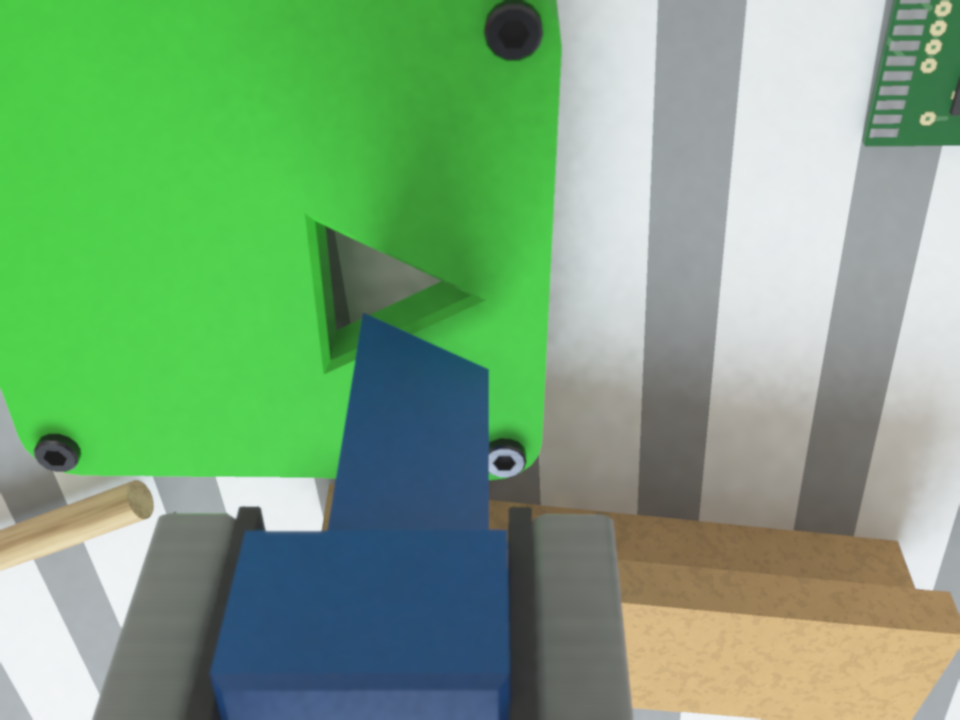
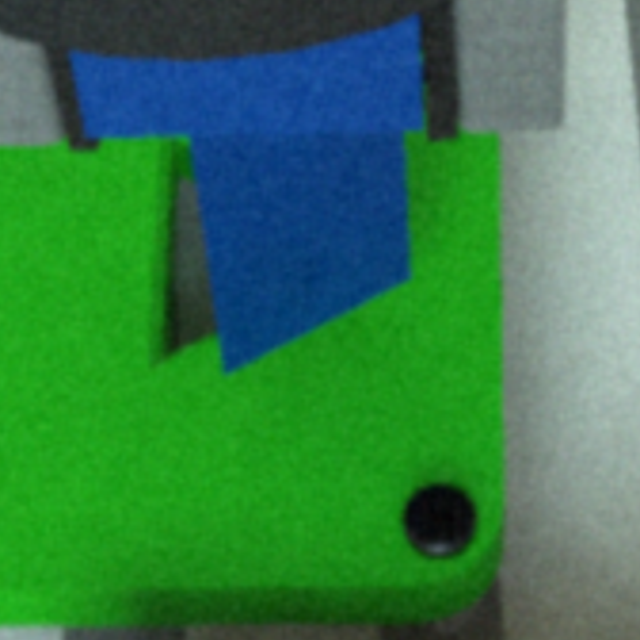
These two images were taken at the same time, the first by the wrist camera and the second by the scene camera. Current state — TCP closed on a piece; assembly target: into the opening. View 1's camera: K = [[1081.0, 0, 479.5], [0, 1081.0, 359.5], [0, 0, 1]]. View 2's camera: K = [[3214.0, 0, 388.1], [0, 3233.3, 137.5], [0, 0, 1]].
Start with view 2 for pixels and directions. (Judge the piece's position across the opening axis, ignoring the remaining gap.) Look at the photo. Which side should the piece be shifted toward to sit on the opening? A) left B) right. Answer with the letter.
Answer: A
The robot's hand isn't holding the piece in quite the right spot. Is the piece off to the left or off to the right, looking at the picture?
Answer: It's off to the right.
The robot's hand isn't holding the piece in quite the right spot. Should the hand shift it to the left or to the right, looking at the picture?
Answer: It should shift it to the left.
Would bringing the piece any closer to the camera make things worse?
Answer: Yes
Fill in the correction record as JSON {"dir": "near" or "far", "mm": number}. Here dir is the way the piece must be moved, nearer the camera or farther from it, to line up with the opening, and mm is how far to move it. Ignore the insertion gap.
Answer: {"dir": "far", "mm": 8}
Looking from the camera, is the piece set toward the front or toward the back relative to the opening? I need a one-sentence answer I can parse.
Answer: It is set toward the front.
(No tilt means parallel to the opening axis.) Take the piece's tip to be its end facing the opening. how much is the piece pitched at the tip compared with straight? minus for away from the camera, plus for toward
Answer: +2°
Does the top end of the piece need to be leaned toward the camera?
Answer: Yes
